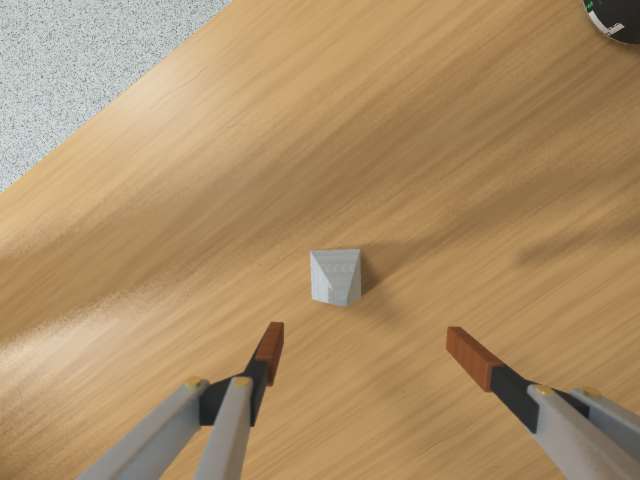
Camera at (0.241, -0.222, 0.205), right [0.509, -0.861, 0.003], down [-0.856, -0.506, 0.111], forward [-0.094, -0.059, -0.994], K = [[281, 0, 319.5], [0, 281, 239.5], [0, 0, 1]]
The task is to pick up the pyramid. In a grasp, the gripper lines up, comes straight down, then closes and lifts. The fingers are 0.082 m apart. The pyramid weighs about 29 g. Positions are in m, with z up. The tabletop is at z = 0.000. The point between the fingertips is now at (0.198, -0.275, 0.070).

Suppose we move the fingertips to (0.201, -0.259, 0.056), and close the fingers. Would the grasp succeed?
Yes.

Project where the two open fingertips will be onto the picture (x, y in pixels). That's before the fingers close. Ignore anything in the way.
(266, 303) and (414, 307)

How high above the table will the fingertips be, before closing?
0.056 m

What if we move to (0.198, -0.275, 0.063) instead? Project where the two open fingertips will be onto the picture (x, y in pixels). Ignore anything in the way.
(285, 327) and (440, 332)

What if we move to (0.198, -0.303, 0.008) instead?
(328, 315) and (440, 318)

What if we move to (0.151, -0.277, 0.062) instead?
(247, 399) and (396, 403)
